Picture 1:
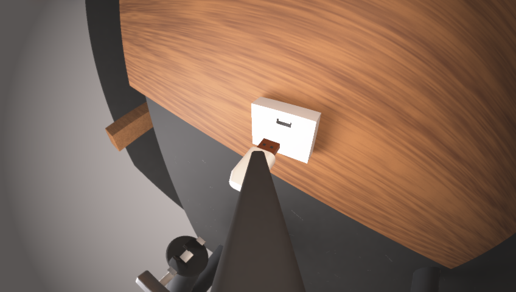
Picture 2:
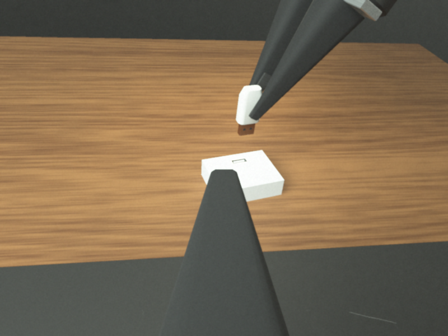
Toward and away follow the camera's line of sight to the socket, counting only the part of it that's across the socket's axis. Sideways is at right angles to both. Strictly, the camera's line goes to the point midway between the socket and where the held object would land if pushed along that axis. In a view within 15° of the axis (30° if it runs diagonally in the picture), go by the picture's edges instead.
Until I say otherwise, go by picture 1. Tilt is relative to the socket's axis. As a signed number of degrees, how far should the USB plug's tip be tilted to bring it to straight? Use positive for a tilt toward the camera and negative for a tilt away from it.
-3.5°

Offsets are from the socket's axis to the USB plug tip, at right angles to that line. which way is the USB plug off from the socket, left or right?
right

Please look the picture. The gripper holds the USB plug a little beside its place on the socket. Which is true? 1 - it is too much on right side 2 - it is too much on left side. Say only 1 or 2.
1
